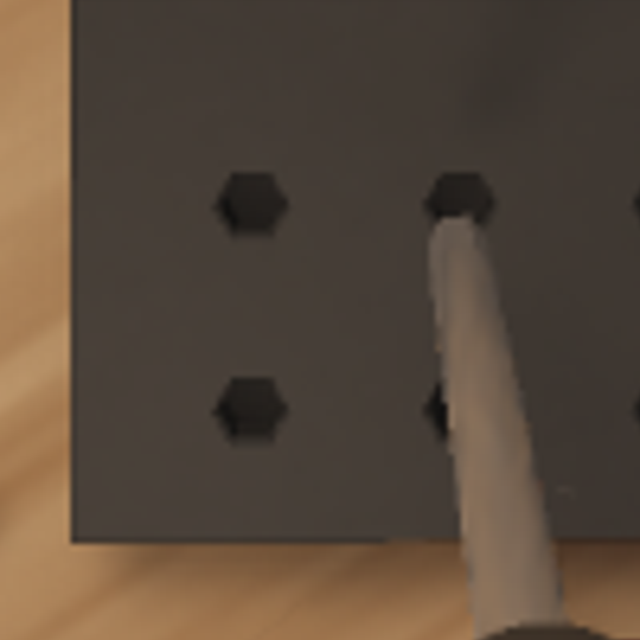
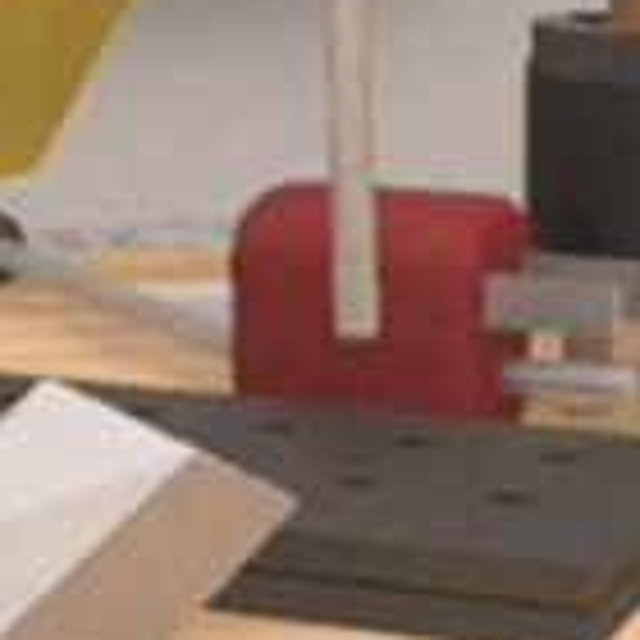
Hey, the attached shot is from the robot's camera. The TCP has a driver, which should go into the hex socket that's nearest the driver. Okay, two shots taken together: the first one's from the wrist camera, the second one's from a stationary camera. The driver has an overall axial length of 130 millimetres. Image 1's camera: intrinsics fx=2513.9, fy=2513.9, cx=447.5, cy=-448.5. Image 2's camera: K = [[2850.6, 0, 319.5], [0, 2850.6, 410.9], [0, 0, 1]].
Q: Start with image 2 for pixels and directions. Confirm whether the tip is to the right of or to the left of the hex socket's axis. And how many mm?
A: Right, 0.1 mm

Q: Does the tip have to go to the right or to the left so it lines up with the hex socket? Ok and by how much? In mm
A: Left, 0.1 mm

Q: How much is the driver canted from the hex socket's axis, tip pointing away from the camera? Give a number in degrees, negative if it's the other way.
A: -1

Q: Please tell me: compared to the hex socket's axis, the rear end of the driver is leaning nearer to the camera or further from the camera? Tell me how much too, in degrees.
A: Further, 1°

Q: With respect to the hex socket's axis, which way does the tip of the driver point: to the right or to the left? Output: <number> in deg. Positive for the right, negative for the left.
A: 1

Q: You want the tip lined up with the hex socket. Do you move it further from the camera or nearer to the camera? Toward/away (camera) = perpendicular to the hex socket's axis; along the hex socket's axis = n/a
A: Further
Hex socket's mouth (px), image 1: [461, 206]
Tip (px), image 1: [457, 242]
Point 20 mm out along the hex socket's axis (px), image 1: [466, 270]
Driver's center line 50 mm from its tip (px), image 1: [495, 469]
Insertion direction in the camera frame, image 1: [-0.01, 0.02, 1.00]
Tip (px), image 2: [356, 334]
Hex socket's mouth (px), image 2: [357, 479]
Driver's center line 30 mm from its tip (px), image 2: [346, 54]
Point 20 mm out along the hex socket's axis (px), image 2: [355, 300]
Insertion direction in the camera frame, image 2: [0.01, 0.96, 0.26]
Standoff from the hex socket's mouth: 16.6 mm
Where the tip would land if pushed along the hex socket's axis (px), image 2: [358, 482]
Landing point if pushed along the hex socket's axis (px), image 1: [453, 191]
